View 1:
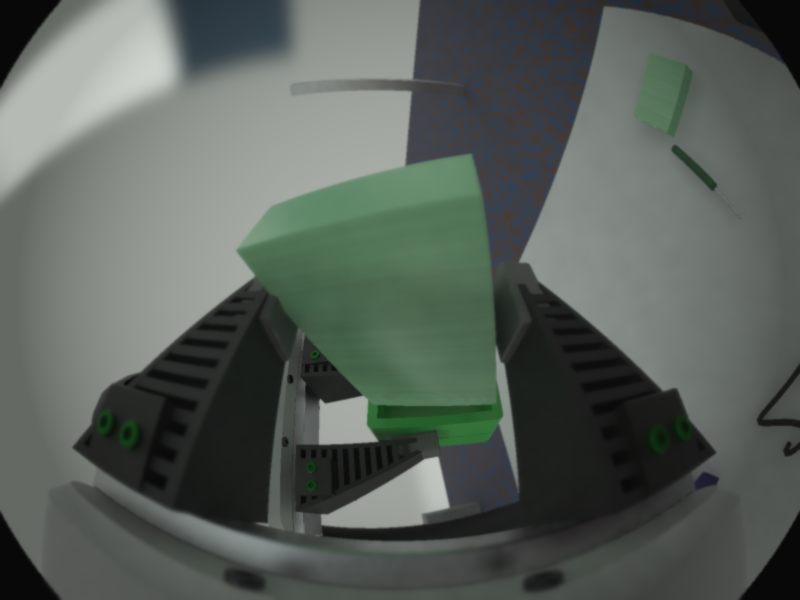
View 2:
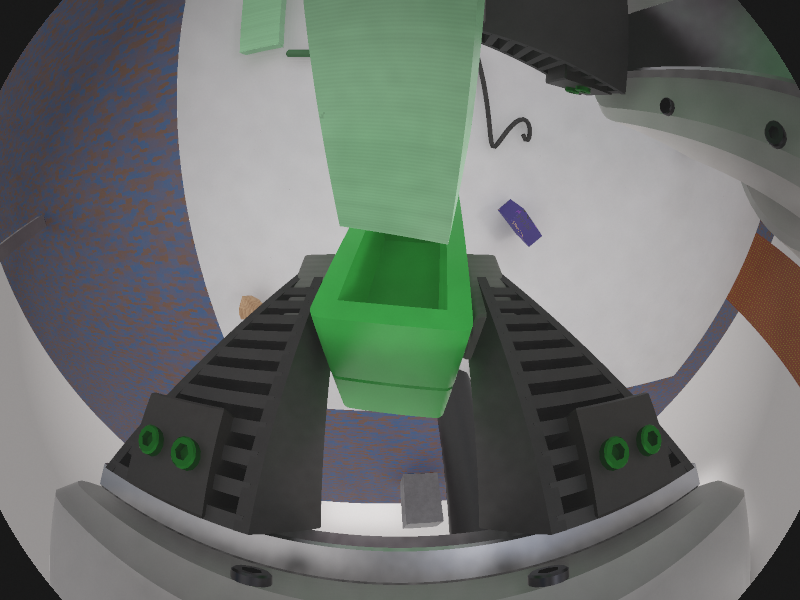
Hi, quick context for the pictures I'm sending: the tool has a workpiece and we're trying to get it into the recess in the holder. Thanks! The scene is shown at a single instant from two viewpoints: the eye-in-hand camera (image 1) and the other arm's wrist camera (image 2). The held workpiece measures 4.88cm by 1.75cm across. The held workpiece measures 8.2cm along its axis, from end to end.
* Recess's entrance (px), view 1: [433, 395]
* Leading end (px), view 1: [433, 385]
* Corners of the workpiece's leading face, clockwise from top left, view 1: [380, 367], [494, 362], [496, 404], [373, 404]
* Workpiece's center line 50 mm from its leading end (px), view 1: [395, 304]
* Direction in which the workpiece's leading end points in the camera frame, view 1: [0.29, 0.65, 0.70]
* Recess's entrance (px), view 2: [405, 231]
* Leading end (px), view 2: [423, 163]
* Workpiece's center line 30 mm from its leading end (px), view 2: [428, 24]
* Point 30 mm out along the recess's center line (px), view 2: [408, 108]
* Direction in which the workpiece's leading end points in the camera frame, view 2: [0.01, 0.57, 0.82]
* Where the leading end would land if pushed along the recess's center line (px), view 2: [420, 232]
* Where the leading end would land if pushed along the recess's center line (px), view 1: [434, 402]

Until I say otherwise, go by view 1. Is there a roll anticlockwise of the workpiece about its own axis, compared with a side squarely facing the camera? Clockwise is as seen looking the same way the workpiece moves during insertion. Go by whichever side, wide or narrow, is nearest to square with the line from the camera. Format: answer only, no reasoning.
No

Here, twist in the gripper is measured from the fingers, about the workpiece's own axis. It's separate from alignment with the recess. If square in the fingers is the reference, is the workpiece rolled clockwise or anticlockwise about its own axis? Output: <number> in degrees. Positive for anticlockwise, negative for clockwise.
-8

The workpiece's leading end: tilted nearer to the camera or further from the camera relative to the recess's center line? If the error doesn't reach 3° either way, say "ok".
ok

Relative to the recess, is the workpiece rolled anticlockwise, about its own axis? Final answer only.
No

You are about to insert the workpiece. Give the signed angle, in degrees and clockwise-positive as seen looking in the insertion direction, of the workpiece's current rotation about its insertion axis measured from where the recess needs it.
+8°

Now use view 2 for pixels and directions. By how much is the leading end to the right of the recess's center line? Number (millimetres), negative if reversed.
+4
